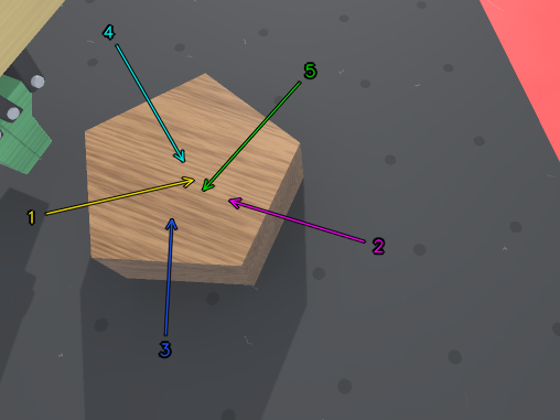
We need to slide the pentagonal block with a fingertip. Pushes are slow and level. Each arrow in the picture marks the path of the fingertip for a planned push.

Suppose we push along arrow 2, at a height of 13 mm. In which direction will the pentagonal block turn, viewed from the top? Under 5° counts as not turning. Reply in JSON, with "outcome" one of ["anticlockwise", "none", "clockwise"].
{"outcome": "none"}
